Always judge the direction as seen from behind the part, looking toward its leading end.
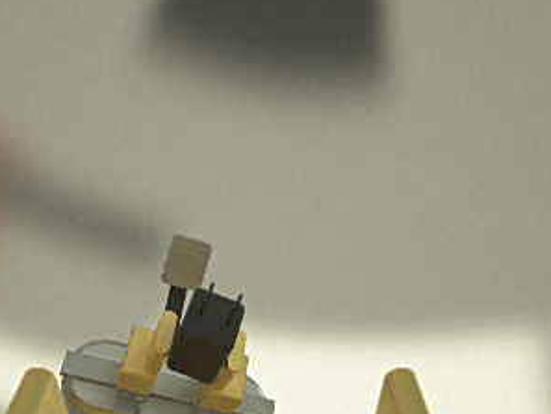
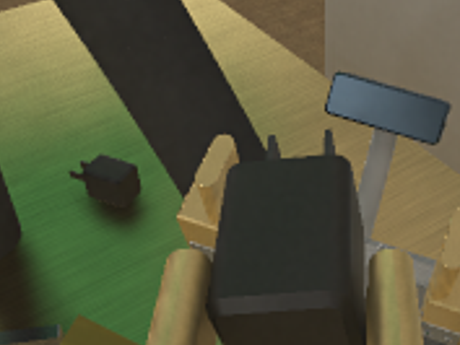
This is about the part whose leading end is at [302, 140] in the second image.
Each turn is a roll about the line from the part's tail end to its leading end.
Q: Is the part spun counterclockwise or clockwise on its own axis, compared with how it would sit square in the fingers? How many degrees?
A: 9° counterclockwise
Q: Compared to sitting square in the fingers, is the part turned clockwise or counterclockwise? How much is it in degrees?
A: 9° counterclockwise
